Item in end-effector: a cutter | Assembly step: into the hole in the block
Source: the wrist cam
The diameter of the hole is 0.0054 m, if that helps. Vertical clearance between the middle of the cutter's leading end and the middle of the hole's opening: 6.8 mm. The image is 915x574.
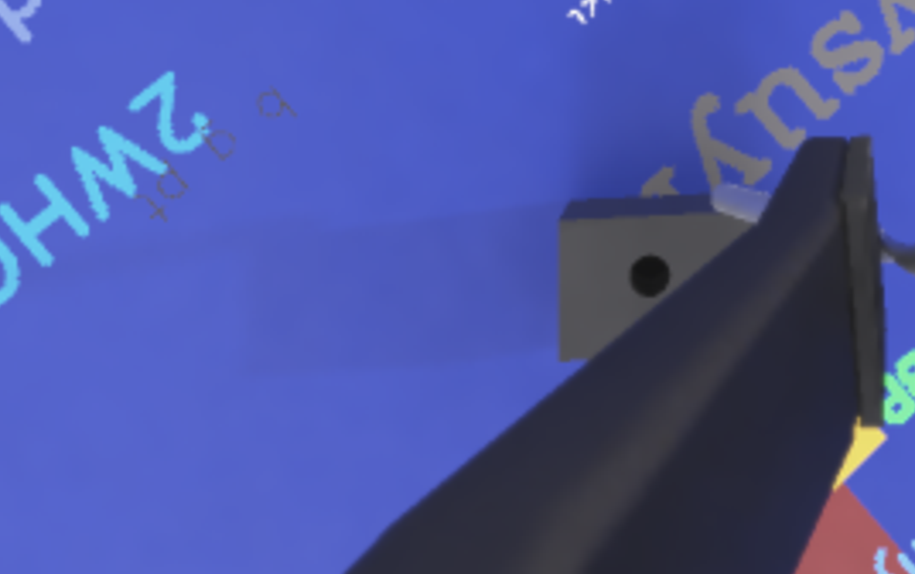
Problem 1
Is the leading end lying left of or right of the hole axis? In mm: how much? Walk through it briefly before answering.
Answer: Leading end at [723, 197], hole at [649, 276]
Gap along the axis ≈ 6.8 mm
Pushed straight in, it lands at [720, 191]
Its miss has a component of 70.0 px right
Scale that way ≈ 7.6 px/mm
Offset = 70.0 / 7.6 = 9.2 mm
=> right, 9.2 mm

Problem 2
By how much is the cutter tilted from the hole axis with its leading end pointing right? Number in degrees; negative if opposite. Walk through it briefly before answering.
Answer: Leading end at [723, 197]
30 mm back along its center line: [842, 233]
If it were straight, that would be at [738, 229]
The difference has a component of 105.6 px right
At about 9.45 px/mm, that's 105.6 / 9.45 = 11.2 mm
Its back end leans asin(11.2 / 30) = 22° that way, so its leading end points left
=> -22

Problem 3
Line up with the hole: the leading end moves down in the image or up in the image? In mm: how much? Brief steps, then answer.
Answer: Leading end at [723, 197], hole at [649, 276]
Gap along the axis ≈ 6.8 mm
Pushed straight in, it lands at [720, 191]
Its miss has a component of 83.8 px up in the image
Scale that way ≈ 7.76 px/mm
Offset = 83.8 / 7.76 = 10.8 mm
=> down, 10.8 mm

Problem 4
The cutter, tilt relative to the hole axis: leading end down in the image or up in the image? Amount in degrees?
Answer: up, 2°
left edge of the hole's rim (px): [629, 276]
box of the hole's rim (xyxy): [629, 255, 670, 297]
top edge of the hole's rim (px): [650, 255]
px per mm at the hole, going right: 7.7
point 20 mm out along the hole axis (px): [648, 306]
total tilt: 22°
